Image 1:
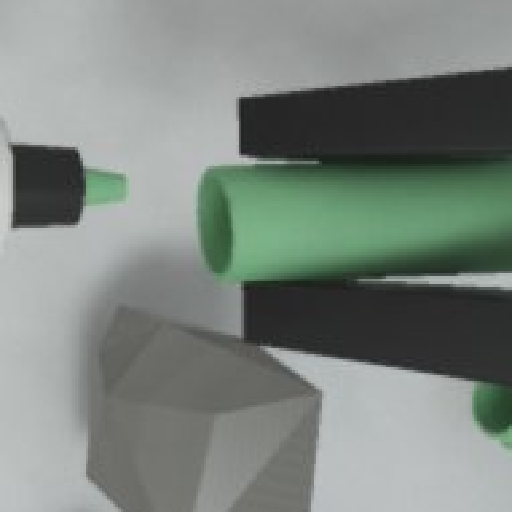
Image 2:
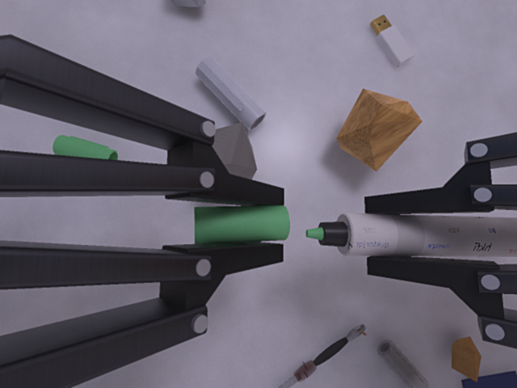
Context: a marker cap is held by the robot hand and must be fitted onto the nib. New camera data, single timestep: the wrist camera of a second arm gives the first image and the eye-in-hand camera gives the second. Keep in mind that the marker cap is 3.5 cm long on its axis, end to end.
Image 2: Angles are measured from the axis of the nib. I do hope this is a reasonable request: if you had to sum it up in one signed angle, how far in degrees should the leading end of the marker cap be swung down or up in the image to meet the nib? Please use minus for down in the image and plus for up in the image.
-3°
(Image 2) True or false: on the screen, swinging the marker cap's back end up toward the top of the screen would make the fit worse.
False
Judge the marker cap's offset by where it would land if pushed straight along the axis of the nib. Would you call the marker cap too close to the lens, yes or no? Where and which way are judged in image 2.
Yes
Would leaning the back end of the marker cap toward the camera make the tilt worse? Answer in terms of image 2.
Yes
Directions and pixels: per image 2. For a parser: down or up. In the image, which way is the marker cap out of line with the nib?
up
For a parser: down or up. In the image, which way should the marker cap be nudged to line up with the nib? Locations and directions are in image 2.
down
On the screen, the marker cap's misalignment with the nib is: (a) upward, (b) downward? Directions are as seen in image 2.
(a) upward
